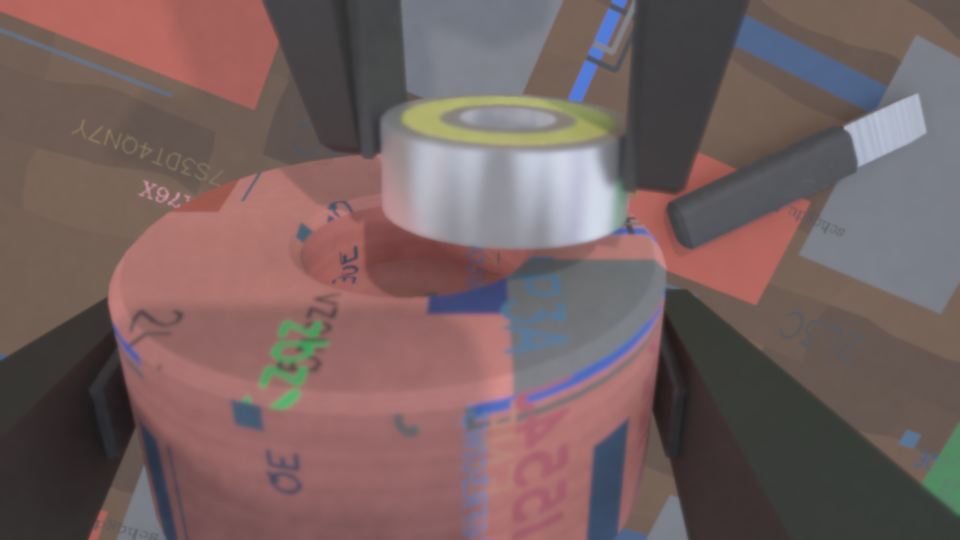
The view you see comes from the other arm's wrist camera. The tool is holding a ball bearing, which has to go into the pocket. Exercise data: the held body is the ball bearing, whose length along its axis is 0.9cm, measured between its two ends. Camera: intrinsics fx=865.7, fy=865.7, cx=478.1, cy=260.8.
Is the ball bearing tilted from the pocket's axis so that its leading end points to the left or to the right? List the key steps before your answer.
Leading end at (504, 205)
10 mm back along its center line: (508, 107)
If it were straight, that would be at (506, 110)
The difference has a component of 2.8 px to the right
At about 10.26 px/mm, that's 2.8 / 10.26 = 0.3 mm
Its tail end leans asin(0.3 / 10) = 2° that way, so its leading end points to the left
So: Left
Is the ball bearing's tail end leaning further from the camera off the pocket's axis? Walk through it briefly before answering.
Leading end at (504, 205)
10 mm back along its center line: (508, 107)
If it were straight, that would be at (506, 110)
The difference has a component of 2.8 px further from the camera
At about 3.11 px/mm, that's 2.8 / 3.11 = 0.9 mm
Its tail end leans asin(0.9 / 10) = 5° that way, so its leading end points nearer to the camera
So: Yes
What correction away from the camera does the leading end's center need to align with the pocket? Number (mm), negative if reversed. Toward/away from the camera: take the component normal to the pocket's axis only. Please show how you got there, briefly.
Leading end at (504, 205), pocket at (413, 237)
Gap along the axis ≈ 6.7 mm
Pushed straight in, it lands at (503, 263)
Its miss has a component of 26.7 px nearer to the camera
Scale that way ≈ 4.06 px/mm
Offset = 26.7 / 4.06 = 6.6 mm
So: 6.6
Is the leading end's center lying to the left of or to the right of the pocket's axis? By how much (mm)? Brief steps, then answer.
Leading end at (504, 205), pocket at (413, 237)
Gap along the axis ≈ 6.7 mm
Pushed straight in, it lands at (503, 263)
Its miss has a component of 89.8 px to the right
Scale that way ≈ 9.19 px/mm
Offset = 89.8 / 9.19 = 9.8 mm
So: 9.8 mm right
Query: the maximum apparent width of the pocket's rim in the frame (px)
226
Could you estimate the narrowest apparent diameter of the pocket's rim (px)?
97
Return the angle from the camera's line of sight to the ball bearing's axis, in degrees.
72
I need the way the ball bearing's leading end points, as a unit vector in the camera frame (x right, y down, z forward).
[-0.02, 0.93, 0.37]
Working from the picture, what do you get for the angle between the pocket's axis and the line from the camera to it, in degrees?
65
